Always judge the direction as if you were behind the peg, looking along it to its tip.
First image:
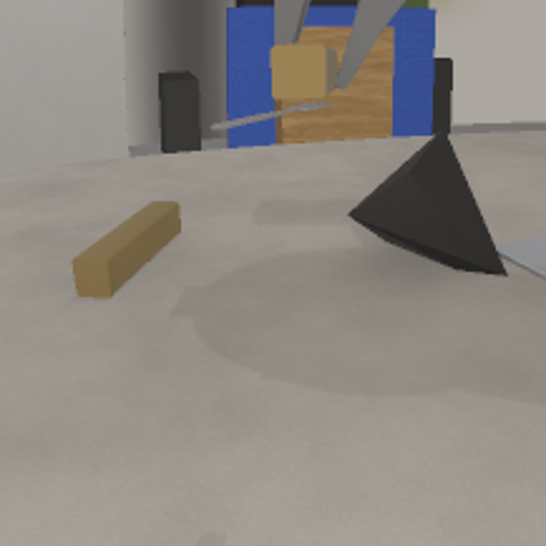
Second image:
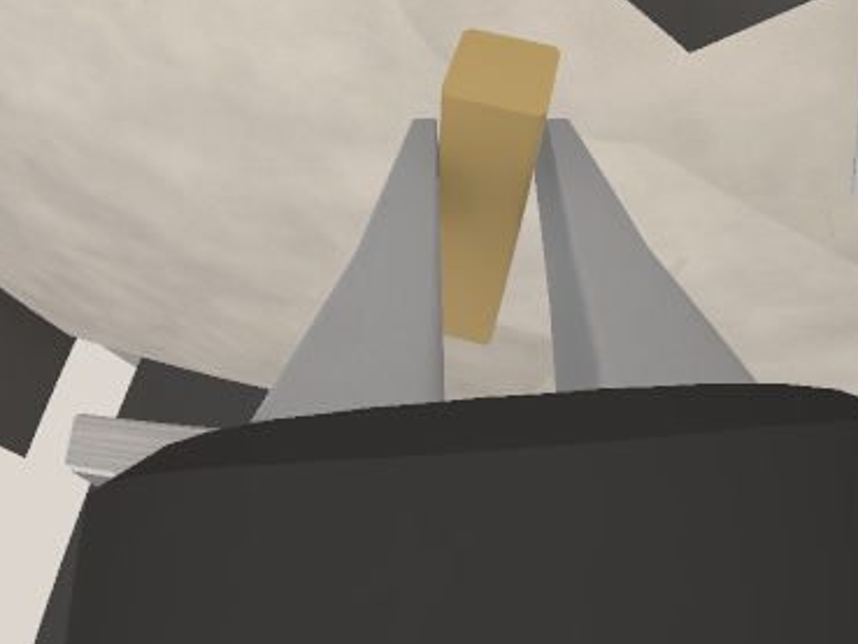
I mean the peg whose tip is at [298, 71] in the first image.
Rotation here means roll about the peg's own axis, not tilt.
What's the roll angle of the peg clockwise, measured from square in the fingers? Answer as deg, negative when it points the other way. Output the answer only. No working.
+16
